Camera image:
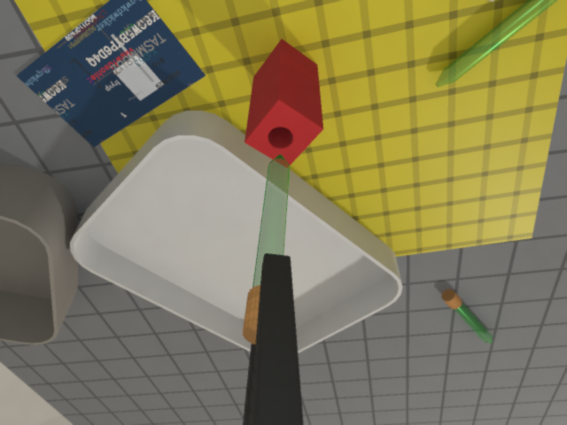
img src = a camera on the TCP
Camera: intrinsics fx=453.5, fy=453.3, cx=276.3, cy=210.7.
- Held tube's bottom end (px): (280, 156)
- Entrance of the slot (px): (280, 138)
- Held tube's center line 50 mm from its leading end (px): (271, 244)
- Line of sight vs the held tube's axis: 34.8 degrees
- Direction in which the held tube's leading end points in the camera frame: [0.06, -0.66, 0.75]
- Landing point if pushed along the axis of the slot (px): (280, 141)
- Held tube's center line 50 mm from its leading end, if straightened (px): (277, 246)
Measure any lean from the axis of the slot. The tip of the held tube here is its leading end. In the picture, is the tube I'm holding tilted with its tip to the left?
No
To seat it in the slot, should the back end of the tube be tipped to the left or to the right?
right
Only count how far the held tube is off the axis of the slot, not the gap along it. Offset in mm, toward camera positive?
-1.5 mm
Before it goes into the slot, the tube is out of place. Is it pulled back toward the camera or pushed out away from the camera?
Pushed out
